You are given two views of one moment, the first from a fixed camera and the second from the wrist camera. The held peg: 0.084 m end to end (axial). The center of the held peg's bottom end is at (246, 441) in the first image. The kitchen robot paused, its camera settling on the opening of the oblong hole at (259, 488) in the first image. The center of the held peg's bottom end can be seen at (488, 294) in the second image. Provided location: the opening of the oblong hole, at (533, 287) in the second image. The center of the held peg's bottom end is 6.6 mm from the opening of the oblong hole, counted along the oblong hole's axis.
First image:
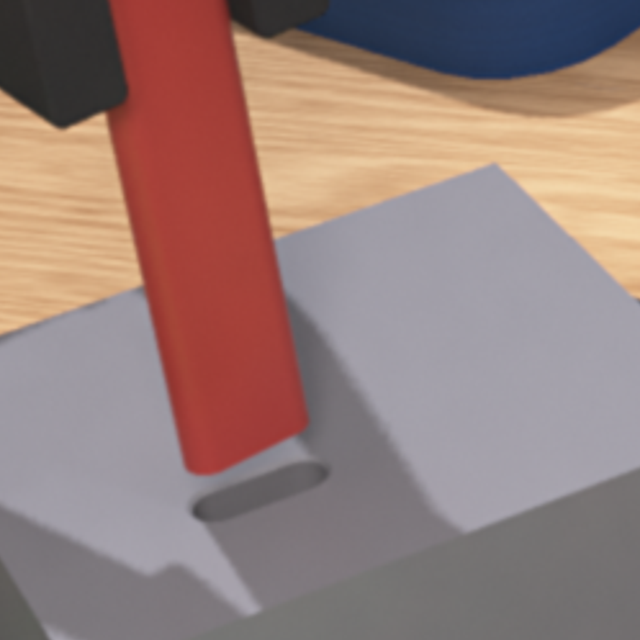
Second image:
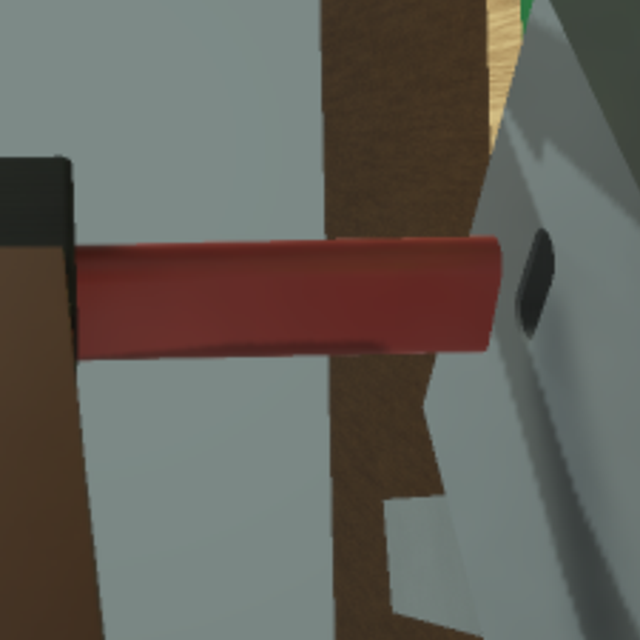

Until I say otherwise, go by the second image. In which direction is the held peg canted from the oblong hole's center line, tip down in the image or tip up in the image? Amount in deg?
0 degrees
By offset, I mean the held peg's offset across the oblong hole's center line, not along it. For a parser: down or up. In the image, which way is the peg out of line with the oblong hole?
down
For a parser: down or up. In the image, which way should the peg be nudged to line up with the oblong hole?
up
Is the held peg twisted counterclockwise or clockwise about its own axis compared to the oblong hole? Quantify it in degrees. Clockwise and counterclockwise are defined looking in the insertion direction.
Counterclockwise, 11 degrees
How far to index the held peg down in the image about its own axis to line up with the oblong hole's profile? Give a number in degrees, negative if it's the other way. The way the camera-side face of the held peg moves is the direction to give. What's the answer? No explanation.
+11
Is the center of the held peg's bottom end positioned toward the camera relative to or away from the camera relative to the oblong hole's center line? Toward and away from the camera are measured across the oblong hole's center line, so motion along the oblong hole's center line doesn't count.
Toward
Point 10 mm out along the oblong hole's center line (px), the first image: (245, 424)
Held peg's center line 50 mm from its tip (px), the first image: (175, 101)
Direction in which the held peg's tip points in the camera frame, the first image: [0.13, 0.80, 0.58]
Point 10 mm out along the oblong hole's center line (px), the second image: (461, 288)
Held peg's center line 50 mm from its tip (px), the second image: (124, 302)
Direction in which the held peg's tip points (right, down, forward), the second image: [1.00, -0.02, 0.00]
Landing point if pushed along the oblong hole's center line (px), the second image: (536, 293)
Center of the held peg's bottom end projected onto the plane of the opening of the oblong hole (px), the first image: (255, 483)
